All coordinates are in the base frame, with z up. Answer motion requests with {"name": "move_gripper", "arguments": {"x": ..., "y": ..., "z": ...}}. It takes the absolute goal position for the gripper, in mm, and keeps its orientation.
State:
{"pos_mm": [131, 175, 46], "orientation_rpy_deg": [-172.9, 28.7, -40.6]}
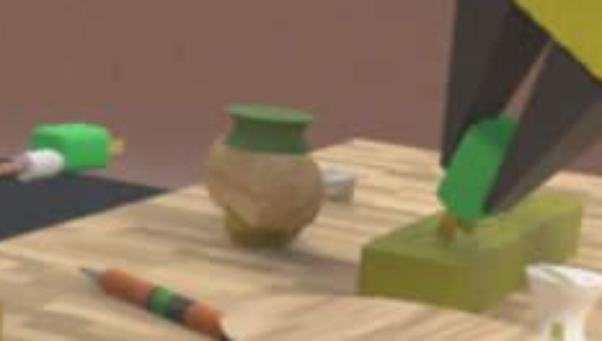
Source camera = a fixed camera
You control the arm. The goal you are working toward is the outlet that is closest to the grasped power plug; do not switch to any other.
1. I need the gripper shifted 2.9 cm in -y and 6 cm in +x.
{"name": "move_gripper", "arguments": {"x": 191, "y": 146, "z": 46}}
